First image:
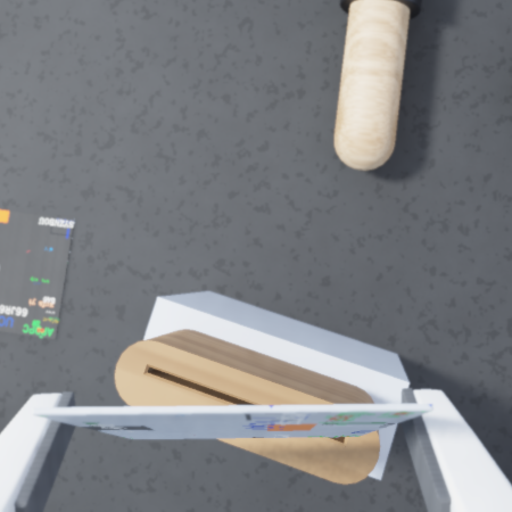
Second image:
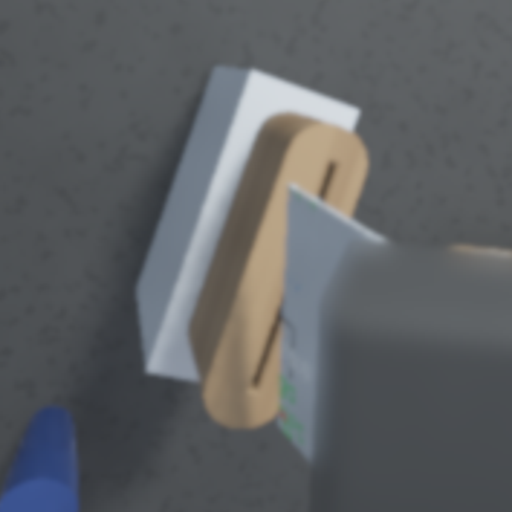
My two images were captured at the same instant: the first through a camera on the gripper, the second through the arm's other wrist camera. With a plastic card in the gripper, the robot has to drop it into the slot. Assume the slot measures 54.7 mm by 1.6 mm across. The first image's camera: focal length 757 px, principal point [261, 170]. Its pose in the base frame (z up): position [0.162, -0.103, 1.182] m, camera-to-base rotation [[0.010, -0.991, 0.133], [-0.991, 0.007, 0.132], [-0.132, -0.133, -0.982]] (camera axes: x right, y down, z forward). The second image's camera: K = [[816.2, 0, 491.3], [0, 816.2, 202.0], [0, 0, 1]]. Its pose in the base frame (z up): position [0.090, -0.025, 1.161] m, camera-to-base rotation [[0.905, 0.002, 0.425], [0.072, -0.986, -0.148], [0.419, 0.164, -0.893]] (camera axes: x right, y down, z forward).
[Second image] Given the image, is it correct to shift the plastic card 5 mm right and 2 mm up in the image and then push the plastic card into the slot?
No. Swing the plastic card's rear end 13° left and 8° up in the image, pivoting on its tip. Turn it 19° clockwise, as seen from its rear end. Then make that move, and guide it straight in.
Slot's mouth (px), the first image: [243, 404]
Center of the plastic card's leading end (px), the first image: [245, 436]
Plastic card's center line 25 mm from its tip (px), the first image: [243, 431]
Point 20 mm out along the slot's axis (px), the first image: [230, 419]
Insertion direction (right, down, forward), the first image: [0.13, 0.13, 0.98]
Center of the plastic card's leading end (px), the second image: [284, 308]
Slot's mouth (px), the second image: [293, 277]
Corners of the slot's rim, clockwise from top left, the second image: [329, 164], [336, 167], [257, 388], [250, 387]
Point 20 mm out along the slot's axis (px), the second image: [313, 301]
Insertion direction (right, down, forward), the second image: [-0.42, -0.16, 0.89]
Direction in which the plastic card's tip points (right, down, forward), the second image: [-0.61, -0.28, 0.74]
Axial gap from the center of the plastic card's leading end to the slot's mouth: 15 mm
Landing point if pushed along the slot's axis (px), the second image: [271, 290]
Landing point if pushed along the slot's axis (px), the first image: [254, 424]

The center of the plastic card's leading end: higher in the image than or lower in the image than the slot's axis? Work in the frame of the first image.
Lower

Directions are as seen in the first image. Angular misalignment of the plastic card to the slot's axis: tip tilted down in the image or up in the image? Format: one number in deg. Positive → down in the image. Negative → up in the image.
14

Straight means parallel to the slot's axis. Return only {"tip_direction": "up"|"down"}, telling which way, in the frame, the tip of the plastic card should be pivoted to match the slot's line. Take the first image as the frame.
{"tip_direction": "up"}

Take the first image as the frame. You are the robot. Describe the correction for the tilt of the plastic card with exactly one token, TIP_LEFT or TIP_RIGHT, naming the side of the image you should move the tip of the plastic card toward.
TIP_RIGHT
